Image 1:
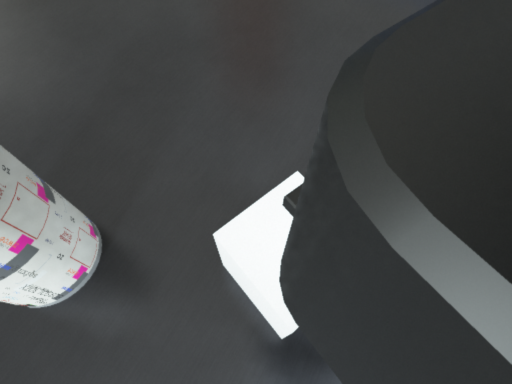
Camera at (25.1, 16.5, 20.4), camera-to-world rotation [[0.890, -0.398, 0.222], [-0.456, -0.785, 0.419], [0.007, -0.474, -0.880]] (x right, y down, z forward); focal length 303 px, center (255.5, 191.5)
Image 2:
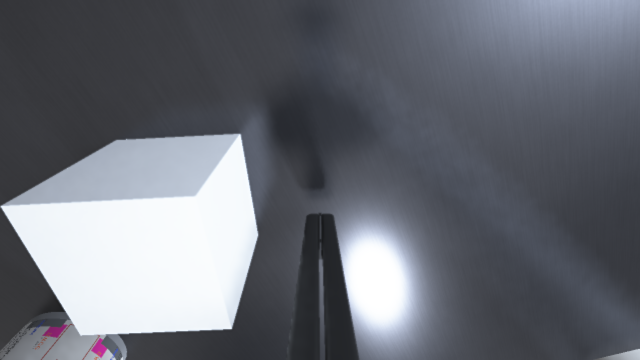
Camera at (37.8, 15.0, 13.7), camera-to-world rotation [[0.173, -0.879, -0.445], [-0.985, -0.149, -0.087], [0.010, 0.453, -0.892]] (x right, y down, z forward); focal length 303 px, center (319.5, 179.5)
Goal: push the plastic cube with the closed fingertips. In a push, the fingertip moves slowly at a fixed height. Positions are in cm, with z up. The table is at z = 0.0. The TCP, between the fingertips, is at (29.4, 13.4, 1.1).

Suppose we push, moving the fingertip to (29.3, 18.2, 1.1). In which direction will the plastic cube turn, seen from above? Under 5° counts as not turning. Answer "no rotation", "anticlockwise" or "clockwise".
no rotation
